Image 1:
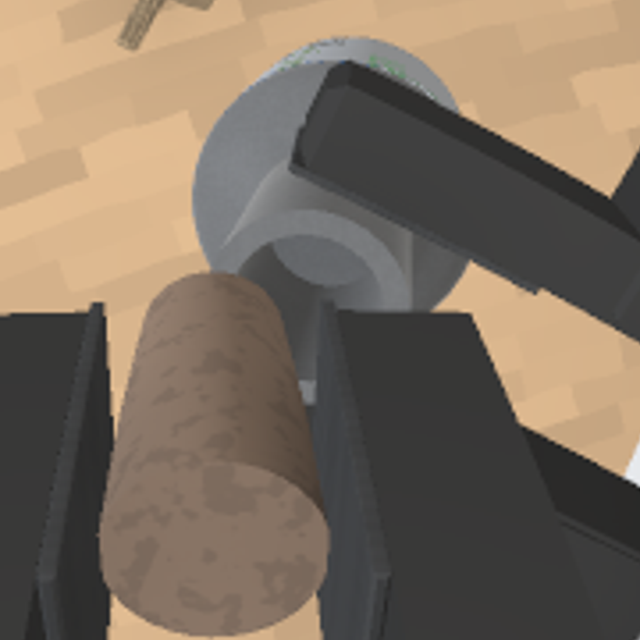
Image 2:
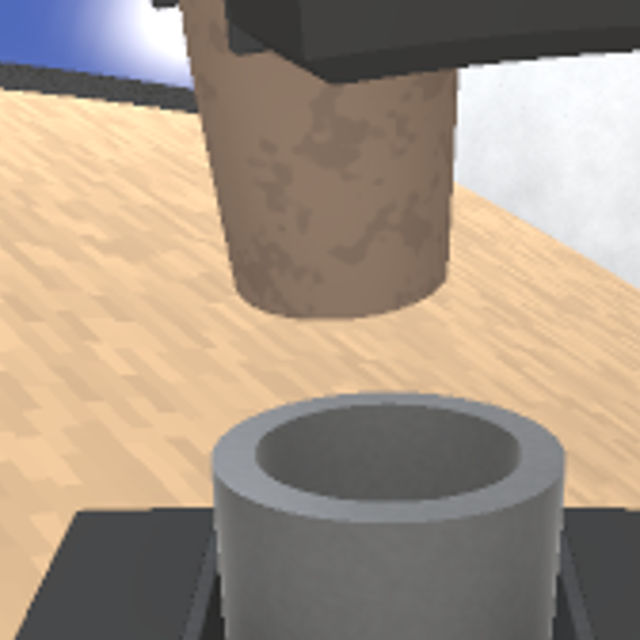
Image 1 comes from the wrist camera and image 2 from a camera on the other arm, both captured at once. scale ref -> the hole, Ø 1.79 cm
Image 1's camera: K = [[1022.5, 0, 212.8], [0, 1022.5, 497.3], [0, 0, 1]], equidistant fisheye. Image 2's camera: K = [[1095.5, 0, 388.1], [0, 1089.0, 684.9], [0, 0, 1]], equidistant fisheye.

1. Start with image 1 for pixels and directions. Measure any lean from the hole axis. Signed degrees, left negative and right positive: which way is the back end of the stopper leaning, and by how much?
+12°

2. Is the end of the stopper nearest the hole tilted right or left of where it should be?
left

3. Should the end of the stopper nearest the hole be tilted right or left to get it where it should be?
right

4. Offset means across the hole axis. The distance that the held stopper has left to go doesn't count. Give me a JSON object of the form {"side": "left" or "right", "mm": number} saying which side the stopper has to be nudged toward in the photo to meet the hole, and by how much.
{"side": "right", "mm": 8.5}

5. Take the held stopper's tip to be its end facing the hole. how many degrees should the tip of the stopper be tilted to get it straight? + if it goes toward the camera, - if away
-4°
